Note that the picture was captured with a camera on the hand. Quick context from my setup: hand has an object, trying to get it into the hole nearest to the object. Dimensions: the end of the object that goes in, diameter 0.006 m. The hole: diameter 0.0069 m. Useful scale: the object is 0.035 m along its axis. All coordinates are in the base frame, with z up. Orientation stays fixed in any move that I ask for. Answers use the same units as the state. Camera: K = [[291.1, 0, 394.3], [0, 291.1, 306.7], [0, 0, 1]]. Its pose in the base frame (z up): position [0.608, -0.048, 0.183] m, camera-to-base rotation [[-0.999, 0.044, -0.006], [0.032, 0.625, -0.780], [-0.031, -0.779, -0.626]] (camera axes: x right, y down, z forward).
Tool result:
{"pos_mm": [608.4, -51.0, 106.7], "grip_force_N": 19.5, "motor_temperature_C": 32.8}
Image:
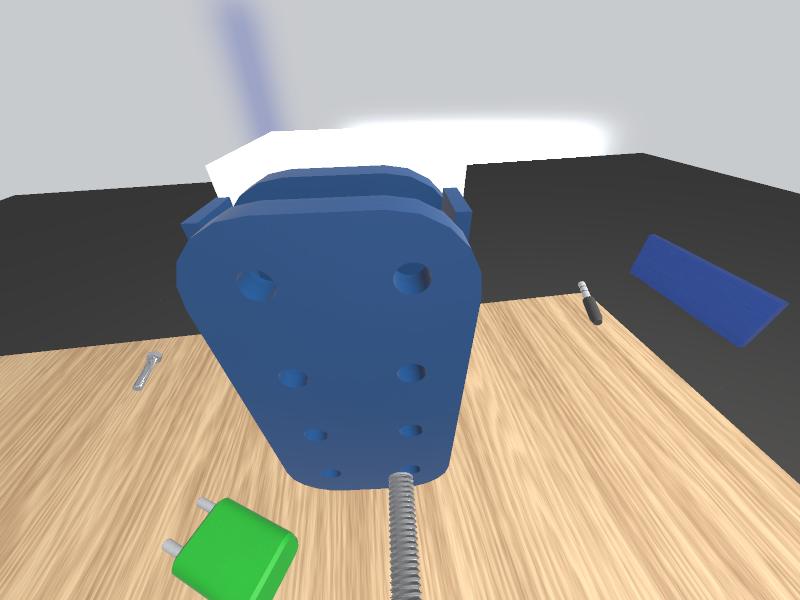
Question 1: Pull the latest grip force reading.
19.5 N
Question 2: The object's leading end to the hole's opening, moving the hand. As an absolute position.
[604.7, -66.1, 99.5]
